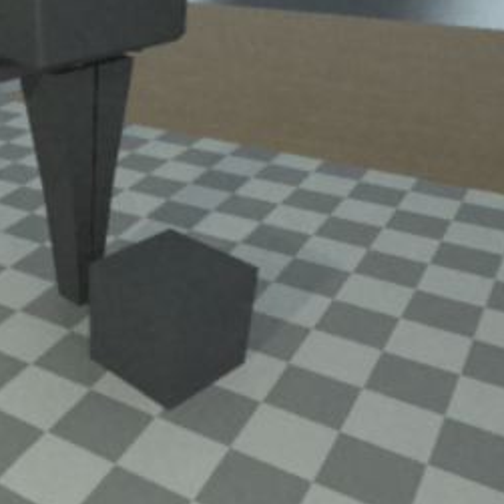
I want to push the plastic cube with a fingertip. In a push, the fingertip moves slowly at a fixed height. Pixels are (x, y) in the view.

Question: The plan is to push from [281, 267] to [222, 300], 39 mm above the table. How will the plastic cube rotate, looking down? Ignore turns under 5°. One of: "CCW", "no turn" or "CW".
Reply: CW
